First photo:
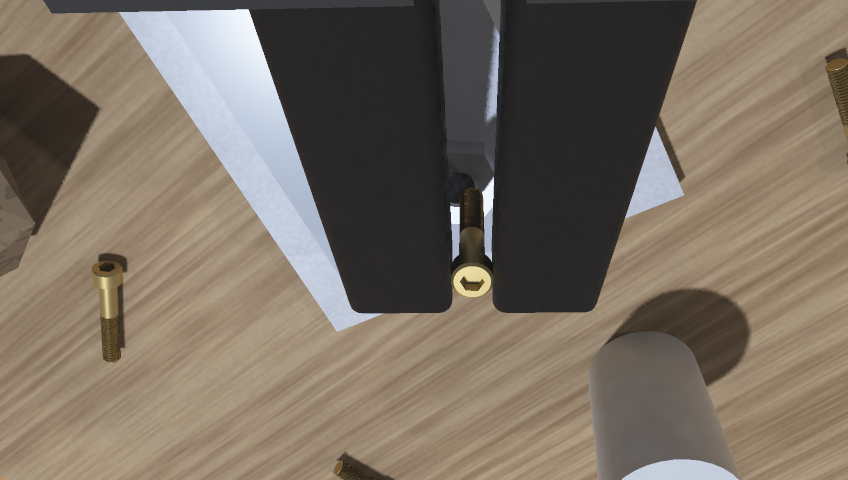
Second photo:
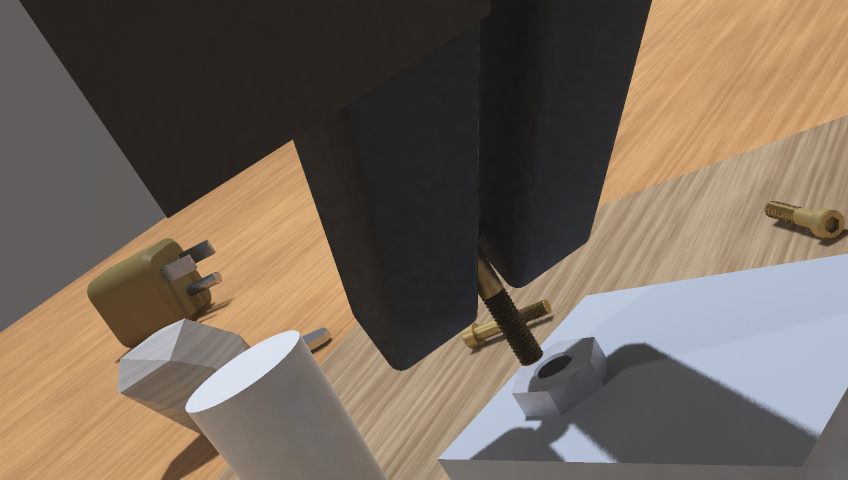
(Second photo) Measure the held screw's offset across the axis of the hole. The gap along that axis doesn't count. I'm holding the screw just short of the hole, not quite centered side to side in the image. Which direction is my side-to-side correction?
Rightward.
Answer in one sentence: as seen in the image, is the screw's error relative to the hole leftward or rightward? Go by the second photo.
Its error is leftward.
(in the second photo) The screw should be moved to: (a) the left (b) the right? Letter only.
b
